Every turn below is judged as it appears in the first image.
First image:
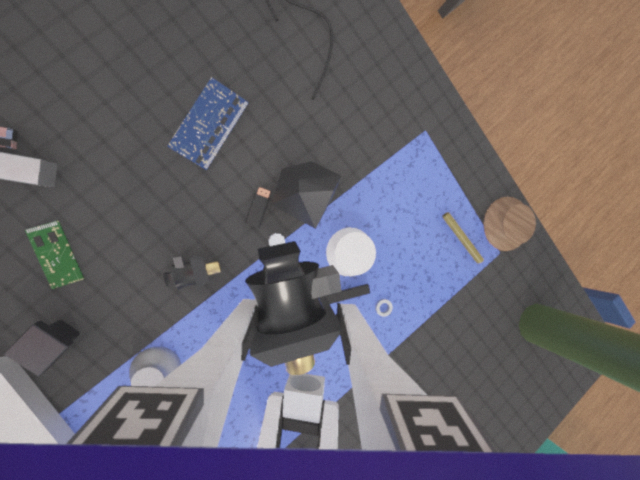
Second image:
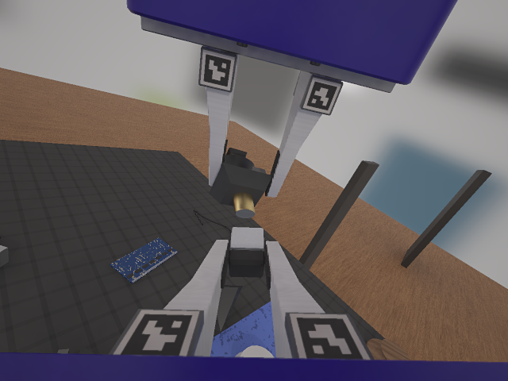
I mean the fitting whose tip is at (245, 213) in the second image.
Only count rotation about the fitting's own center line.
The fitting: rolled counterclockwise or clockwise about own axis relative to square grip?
Counterclockwise

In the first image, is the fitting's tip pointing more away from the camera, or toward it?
Away
